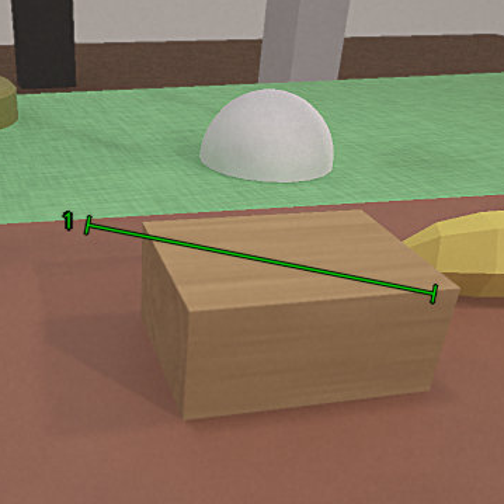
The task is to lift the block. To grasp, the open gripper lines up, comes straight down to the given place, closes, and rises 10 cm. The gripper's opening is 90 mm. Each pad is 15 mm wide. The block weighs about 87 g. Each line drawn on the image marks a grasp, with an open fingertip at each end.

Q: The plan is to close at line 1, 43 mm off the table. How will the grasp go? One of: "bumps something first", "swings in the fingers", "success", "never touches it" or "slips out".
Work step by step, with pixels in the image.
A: Open fingertips: [87, 225] and [434, 293]
Way in: clear.
Between the pads: nothing. They close 10 mm short of it.
Answer: never touches it
